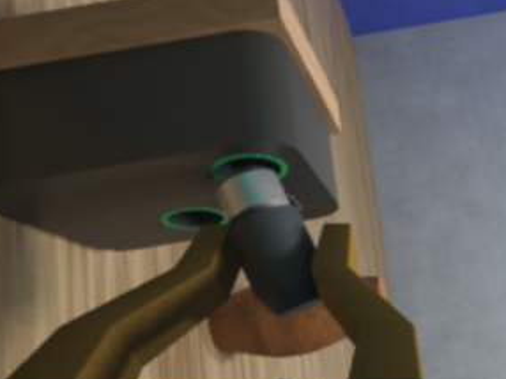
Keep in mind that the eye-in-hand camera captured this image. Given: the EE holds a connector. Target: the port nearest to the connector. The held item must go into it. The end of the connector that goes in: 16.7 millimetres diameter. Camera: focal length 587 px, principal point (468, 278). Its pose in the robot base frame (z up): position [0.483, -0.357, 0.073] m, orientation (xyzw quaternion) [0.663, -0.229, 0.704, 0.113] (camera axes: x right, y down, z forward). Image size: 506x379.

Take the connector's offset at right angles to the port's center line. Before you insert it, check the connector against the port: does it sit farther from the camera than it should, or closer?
Closer

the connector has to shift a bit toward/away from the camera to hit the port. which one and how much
away, 2.2 mm

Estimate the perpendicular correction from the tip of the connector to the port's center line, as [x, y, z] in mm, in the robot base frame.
[2.1, -1.8, 1.2]

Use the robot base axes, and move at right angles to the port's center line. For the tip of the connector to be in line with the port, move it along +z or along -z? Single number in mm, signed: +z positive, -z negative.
1.2

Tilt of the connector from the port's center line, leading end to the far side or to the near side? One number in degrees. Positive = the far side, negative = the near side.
-1
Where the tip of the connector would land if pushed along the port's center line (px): (241, 167)
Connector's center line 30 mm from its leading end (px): (287, 275)
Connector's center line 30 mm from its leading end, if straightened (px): (253, 282)

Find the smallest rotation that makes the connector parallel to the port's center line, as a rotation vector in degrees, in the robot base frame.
[12, -10, -6]

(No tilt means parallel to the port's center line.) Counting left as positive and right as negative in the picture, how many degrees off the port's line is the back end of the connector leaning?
-17°

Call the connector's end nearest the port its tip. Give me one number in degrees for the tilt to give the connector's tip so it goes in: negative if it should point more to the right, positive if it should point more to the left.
-17°
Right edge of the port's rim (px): (281, 169)
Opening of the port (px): (249, 170)
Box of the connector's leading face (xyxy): [221, 166, 263, 187]

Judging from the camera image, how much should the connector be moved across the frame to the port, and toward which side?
2.0 mm toward the right

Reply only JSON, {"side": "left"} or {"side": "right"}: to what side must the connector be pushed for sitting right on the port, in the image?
{"side": "right"}
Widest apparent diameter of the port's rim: 65 px
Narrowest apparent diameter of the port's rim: 25 px
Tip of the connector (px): (242, 176)
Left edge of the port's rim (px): (216, 171)
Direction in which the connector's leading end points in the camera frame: [-0.43, -0.90, 0.08]
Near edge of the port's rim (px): (248, 156)

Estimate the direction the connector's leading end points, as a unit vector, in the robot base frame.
[0.53, 0.80, -0.27]
